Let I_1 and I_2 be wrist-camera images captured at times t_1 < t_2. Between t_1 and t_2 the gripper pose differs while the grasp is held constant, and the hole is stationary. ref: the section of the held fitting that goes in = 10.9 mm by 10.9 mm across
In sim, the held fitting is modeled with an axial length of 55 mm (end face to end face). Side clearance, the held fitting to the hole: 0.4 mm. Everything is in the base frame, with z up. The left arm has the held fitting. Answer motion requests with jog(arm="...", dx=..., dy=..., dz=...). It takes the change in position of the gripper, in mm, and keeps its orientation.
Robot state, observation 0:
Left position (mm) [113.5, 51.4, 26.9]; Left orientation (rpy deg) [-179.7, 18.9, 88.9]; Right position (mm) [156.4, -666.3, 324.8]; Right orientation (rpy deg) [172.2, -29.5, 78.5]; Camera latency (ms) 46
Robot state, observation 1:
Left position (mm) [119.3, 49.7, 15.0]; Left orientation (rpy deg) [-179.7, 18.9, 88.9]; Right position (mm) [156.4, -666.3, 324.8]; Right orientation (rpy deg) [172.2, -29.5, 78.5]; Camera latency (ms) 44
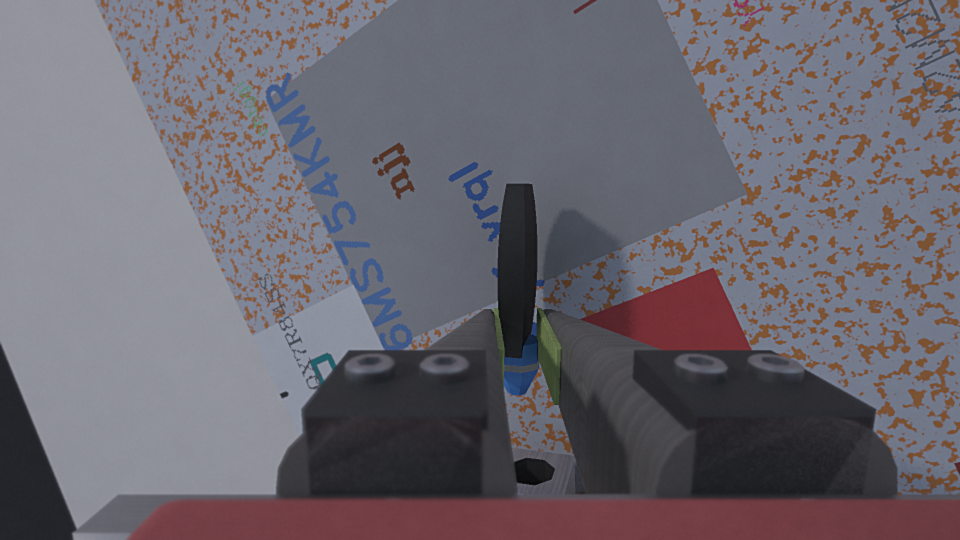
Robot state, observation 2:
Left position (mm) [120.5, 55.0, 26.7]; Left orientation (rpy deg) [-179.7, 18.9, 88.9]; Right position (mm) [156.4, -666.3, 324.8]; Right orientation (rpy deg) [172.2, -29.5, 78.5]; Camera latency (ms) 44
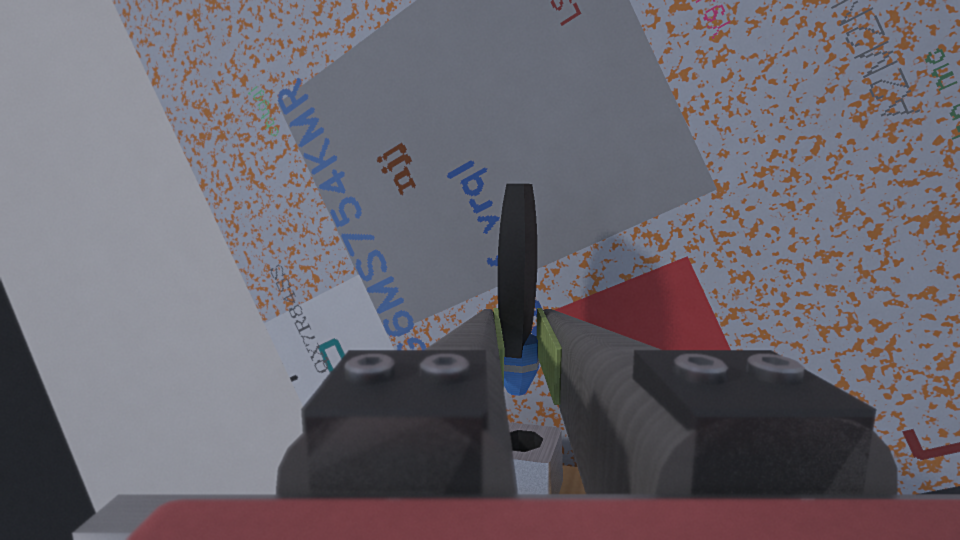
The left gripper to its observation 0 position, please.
jog(arm="left", dx=-7.0, dy=-3.6, dz=0.2)
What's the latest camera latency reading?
44 ms
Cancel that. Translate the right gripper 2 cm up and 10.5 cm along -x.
jog(arm="right", dx=-105.0, dy=0.0, dz=20.0)
